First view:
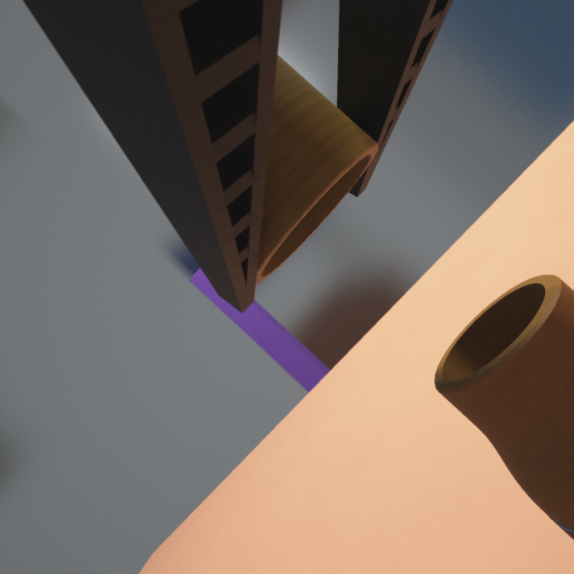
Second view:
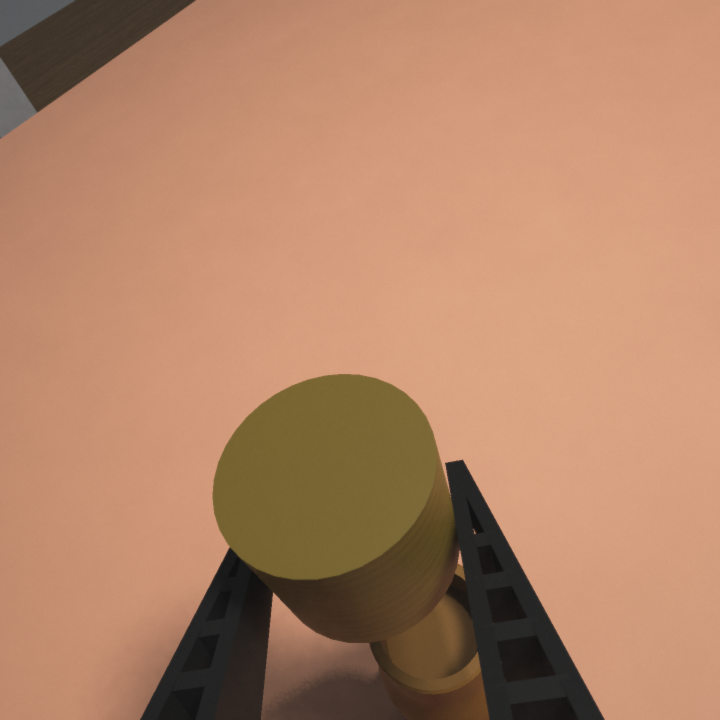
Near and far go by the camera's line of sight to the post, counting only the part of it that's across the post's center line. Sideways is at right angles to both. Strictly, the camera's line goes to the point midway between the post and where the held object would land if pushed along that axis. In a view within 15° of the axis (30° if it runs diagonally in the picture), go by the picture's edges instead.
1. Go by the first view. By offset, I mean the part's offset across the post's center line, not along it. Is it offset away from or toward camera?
Toward
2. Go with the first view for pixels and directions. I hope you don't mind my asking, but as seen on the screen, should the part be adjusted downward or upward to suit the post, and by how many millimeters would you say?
Upward, 6.6 mm
